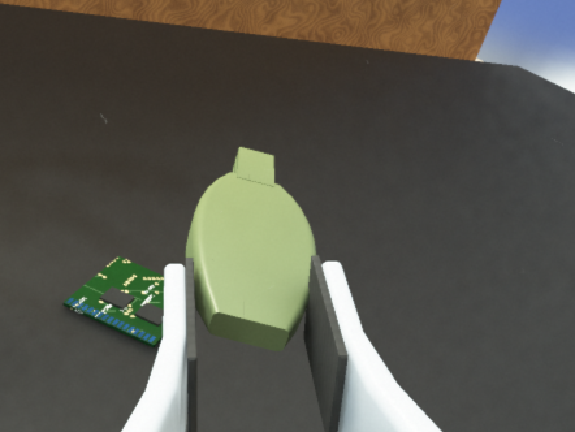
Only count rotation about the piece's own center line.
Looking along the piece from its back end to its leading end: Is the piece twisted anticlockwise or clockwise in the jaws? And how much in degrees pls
15° clockwise
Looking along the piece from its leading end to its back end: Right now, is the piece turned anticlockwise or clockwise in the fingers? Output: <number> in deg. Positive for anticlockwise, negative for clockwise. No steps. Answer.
15
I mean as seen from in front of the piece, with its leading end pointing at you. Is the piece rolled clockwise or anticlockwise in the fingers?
Anticlockwise
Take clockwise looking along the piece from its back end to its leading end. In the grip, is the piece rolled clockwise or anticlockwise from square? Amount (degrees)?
15° clockwise
